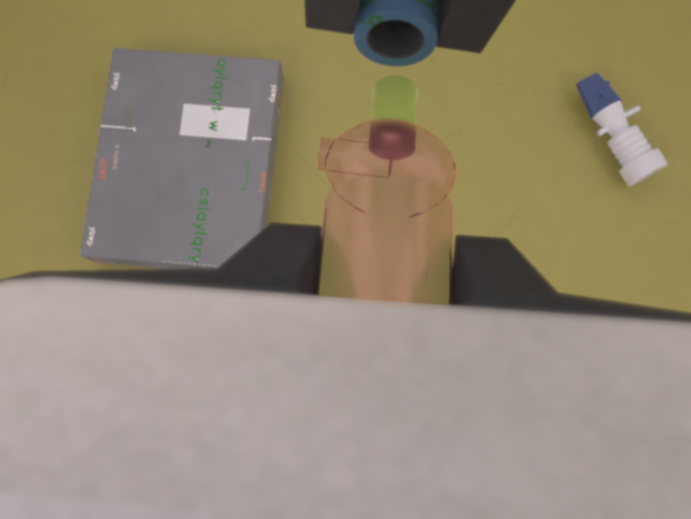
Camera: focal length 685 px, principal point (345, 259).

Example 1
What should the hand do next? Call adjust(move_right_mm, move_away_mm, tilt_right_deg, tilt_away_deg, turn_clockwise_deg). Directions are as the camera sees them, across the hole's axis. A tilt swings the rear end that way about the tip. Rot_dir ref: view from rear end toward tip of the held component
adjust(-0.6, -9.0, -1, 0, 0)
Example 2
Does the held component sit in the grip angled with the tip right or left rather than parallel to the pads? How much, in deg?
1° left
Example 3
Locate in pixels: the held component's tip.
(395, 88)
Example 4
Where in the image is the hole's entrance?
(395, 40)
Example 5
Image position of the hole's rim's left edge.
(368, 38)
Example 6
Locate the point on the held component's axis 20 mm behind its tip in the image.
(389, 191)
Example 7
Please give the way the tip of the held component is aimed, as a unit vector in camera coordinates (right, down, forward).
[0.07, -0.92, 0.38]
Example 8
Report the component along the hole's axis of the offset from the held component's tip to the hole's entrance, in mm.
3.0
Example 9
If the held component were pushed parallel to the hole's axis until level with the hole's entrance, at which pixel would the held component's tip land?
(396, 74)
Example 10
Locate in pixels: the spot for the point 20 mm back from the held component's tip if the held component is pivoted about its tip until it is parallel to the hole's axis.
(388, 191)
